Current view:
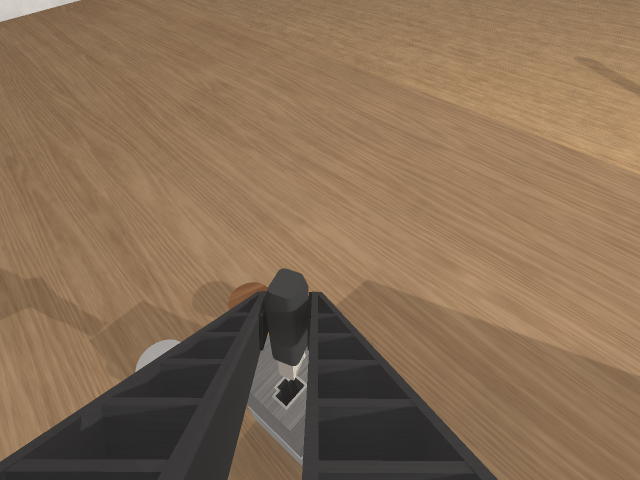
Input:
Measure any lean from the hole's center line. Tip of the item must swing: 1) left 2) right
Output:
2
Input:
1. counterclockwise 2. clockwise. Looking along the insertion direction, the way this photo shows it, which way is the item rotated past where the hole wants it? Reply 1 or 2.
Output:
1
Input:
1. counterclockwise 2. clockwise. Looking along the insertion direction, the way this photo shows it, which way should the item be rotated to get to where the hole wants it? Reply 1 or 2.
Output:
2
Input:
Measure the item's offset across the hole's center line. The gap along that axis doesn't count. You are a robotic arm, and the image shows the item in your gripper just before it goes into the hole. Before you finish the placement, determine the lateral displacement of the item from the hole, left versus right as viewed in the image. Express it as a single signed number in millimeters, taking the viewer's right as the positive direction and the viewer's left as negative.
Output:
+4.2 mm
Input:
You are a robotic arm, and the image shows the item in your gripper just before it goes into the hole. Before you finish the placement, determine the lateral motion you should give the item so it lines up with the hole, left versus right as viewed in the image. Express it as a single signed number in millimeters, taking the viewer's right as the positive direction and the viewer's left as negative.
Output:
-4.2 mm
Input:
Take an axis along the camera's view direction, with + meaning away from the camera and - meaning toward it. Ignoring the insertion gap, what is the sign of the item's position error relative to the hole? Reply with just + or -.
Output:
+
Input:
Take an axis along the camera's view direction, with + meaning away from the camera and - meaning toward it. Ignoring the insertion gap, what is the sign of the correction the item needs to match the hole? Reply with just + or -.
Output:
-
